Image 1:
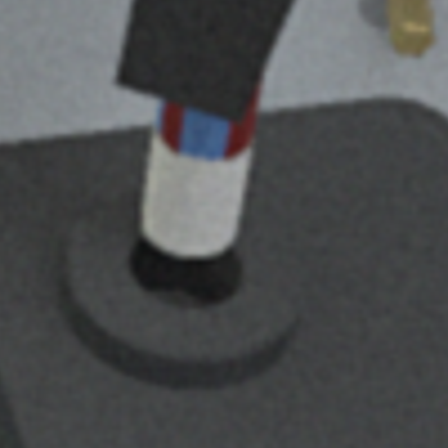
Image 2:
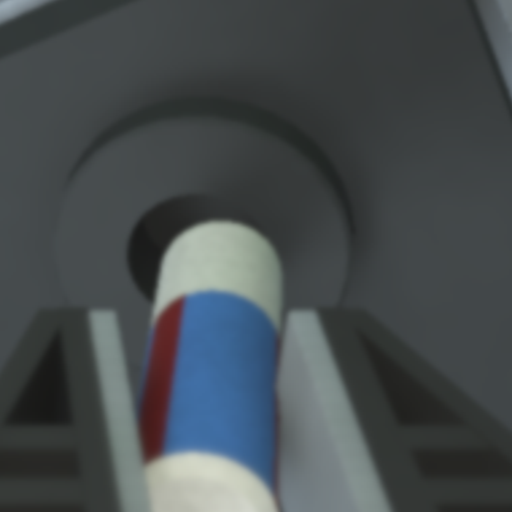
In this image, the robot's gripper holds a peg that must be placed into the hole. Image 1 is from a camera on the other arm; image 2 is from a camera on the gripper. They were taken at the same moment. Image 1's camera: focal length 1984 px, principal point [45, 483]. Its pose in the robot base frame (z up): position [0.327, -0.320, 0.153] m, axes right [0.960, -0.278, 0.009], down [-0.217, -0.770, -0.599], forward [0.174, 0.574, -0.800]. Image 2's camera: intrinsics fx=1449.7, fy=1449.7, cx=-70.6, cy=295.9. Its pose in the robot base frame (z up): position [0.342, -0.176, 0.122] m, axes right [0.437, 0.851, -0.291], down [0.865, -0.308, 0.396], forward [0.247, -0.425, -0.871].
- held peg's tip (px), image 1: [187, 231]
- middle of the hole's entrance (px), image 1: [186, 266]
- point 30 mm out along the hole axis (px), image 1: [245, 2]
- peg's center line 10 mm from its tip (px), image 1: [201, 145]
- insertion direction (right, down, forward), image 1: [-0.10, 0.62, 0.78]
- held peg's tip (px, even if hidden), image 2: [221, 270]
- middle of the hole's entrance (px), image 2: [197, 258]
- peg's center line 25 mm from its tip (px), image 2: [203, 454]
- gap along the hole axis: 0.0026 m
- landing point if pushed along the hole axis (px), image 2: [224, 254]
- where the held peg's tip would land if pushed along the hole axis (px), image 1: [183, 251]

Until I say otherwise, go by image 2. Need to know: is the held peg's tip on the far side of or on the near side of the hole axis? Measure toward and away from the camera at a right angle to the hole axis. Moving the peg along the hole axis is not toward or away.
near side

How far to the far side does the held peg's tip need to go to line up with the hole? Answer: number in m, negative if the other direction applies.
0.0007

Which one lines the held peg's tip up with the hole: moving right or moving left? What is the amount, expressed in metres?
left, 0.0019 m

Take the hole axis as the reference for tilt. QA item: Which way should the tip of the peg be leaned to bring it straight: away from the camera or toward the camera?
The tip should be leaned 2° toward the camera.

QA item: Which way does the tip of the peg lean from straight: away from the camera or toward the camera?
The tip leans 2° away from the camera.

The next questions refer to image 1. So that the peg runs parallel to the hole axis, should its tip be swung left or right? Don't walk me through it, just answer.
left

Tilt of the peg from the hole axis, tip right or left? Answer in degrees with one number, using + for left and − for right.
-2
